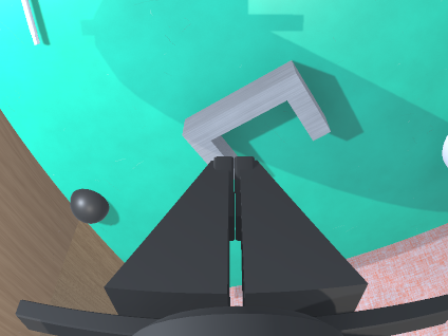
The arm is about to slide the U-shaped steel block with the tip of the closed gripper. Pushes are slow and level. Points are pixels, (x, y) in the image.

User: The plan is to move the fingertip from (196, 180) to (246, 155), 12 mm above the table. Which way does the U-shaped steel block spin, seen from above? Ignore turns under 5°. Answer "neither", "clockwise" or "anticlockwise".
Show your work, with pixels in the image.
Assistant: In the image, it goes mostly right.
The center of mass is at (251, 118).
The push's line passes below the center of mass.
Pushing right, below the center of mass, turns it counterclockwise.
Answer: anticlockwise
